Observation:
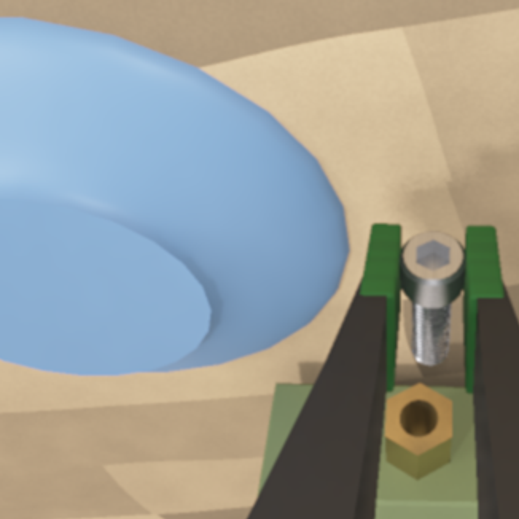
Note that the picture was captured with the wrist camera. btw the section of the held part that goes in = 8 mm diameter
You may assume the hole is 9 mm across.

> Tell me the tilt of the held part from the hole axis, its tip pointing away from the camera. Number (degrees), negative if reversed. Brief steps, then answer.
If it were straight, the held part would be seen about 30° from end-on
It's seen about 30° from end-on
Its rear end leans 30 - 30 = 0°
Answer: 0
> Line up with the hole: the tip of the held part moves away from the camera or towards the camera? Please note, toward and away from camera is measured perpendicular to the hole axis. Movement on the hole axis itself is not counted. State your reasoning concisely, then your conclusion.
Tip at (430, 349), hole at (418, 418)
Gap along the axis ≈ 26.7 mm
Pushed straight in, it lands at (428, 409)
Its miss has a component of 9.2 px away from the camera
Scale that way ≈ 4.1 px/mm
Offset = 9.2 / 4.1 = 2.2 mm
Answer: towards
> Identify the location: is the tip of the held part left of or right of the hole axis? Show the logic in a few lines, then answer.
Tip at (430, 349), hole at (418, 418)
Gap along the axis ≈ 26.7 mm
Pushed straight in, it lands at (428, 409)
Its miss has a component of 9.6 px right
Scale that way ≈ 4.32 px/mm
Offset = 9.6 / 4.32 = 2.2 mm
Answer: right
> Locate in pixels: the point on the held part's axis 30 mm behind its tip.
(432, 264)
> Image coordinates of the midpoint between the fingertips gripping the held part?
(432, 268)
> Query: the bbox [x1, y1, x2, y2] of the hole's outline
[399, 399, 438, 436]
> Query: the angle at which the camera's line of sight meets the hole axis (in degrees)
26°
